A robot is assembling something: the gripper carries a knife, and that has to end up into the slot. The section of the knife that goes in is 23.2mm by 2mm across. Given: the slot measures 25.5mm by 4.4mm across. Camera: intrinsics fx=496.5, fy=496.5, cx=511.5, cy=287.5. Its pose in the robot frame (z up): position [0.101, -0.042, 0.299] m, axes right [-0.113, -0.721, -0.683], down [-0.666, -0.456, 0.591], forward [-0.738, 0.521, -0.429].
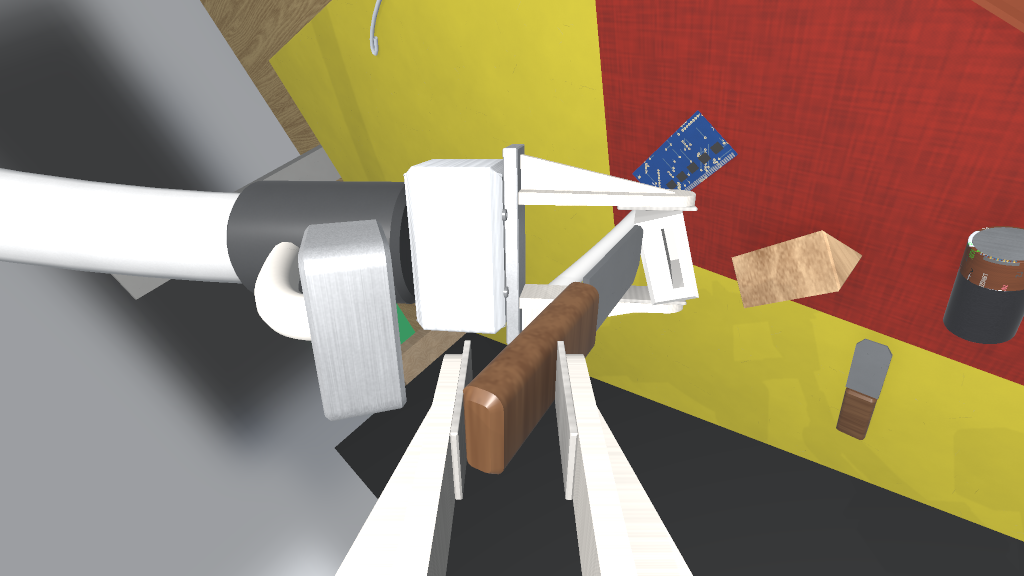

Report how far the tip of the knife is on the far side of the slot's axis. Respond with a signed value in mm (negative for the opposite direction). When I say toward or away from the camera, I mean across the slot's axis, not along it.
-6.5
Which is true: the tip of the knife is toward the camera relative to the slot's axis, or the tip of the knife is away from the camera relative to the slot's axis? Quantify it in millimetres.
toward, 6.5 mm
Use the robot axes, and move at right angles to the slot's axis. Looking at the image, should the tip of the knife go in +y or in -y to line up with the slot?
-y
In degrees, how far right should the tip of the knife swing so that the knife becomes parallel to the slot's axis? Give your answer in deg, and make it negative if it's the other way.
-15
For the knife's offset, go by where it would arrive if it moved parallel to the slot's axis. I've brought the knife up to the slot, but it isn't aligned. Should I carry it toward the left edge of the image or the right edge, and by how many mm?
The right edge, 12.2 mm
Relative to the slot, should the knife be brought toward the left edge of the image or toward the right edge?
It should be brought toward the right edge.
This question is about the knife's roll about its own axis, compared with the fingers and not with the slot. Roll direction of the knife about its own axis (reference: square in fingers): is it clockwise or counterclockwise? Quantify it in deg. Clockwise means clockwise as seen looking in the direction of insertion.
0°
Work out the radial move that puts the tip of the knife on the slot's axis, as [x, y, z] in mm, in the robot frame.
[-4.4, -12.3, -4.7]
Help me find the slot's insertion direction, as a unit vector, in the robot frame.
[-0.44, 0.45, -0.77]
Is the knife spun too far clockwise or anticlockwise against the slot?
clockwise
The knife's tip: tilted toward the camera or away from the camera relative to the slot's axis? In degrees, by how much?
toward, 2°
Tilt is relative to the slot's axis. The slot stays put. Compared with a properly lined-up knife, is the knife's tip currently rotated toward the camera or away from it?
The tip is rotated 2° toward the camera.
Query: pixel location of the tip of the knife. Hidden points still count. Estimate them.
x=640, y=247
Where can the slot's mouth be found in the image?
x=672, y=258
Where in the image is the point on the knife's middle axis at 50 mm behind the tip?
x=595, y=299
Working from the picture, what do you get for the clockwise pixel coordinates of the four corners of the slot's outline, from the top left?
x=660, y=229, x=672, y=226, x=684, y=286, x=673, y=288
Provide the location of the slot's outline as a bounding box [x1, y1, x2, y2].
[660, 226, 684, 288]
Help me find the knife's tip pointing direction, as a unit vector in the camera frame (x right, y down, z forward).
[0.48, -0.39, 0.78]
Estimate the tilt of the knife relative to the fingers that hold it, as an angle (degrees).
29°
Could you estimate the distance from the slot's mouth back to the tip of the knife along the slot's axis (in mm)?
4.4 mm
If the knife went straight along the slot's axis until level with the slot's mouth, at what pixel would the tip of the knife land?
x=640, y=244
